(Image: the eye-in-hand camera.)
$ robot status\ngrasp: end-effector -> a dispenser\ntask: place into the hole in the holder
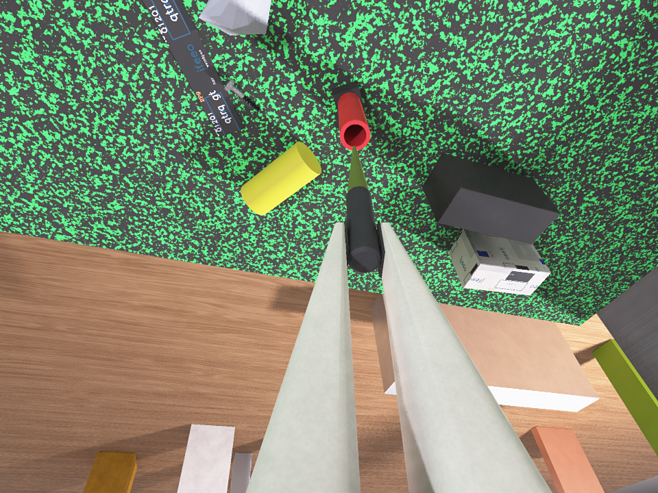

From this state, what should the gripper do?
Shift the dispenser 1.5 mm to the right and 1.7 mm further from the camera. Then guide it straight in.

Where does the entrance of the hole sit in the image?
[355, 135]

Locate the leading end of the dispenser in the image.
[354, 147]

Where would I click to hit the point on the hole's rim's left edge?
[343, 138]

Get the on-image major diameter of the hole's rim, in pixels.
23

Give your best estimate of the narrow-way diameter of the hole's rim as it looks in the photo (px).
22

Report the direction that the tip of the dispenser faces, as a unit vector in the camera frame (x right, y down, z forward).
[0.03, -0.56, 0.83]

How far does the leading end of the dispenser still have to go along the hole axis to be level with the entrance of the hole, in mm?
25.8 mm

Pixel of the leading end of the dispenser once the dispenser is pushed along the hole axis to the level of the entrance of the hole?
[351, 133]

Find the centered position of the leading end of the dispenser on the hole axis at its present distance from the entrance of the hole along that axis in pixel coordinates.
[357, 150]
